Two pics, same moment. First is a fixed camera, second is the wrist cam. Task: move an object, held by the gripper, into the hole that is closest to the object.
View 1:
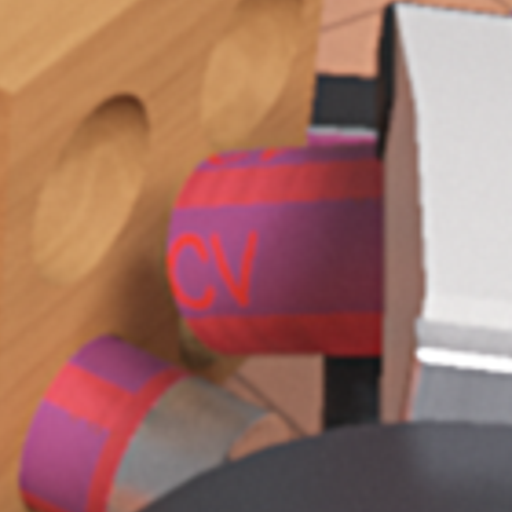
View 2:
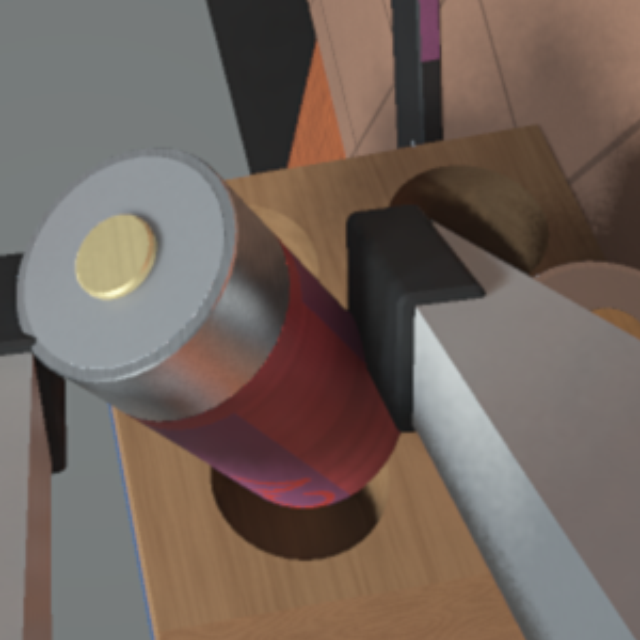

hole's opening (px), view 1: (92, 189)
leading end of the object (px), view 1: (232, 254)
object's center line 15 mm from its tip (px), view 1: (327, 250)
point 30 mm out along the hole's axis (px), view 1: (291, 279)
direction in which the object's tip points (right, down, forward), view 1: [-0.79, 0.01, 0.62]
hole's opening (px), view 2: (298, 475)
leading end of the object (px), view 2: (310, 413)
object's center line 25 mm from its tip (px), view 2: (228, 347)
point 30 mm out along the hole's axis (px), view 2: (315, 381)
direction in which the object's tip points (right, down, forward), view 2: [0.55, 0.38, 0.75]
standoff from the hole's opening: 2.15 cm
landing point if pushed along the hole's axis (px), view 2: (298, 477)
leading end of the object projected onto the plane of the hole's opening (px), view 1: (90, 190)
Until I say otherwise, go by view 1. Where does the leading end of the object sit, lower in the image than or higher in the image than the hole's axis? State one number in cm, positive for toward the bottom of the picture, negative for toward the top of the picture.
0.02
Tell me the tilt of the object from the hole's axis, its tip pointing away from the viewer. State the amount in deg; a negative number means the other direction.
19
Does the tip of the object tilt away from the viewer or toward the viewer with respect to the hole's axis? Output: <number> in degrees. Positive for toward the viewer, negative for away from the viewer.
-19
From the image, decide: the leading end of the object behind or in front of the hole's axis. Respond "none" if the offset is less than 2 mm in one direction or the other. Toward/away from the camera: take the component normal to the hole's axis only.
none
